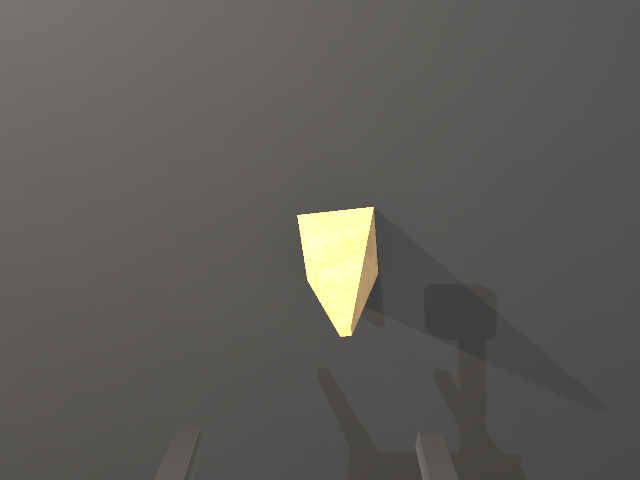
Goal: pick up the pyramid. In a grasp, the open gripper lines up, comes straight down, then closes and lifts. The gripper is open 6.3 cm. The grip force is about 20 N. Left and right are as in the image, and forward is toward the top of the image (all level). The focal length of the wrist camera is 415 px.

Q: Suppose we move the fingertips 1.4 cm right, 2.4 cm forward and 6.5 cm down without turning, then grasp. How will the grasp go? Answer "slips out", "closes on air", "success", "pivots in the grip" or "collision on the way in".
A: closes on air

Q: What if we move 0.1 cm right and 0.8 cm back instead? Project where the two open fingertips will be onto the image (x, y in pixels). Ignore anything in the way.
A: [207, 454] and [415, 458]

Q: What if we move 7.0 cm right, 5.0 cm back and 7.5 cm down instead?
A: [390, 379] and [514, 380]
